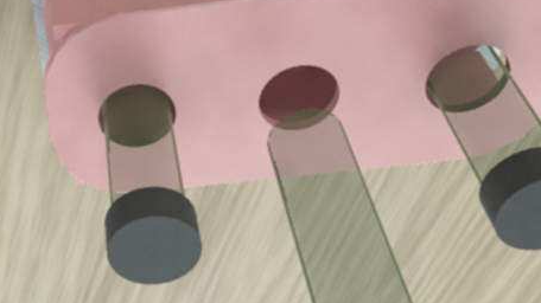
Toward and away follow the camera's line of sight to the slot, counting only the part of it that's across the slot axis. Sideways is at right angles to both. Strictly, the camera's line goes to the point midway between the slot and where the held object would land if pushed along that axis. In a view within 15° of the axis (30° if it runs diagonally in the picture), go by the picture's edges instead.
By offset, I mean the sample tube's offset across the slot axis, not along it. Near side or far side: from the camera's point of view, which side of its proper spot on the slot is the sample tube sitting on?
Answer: Near side
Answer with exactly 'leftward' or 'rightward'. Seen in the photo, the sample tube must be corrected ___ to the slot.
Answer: rightward
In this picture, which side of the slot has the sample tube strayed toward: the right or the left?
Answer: It has strayed toward the left.
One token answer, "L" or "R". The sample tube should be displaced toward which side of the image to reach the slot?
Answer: R
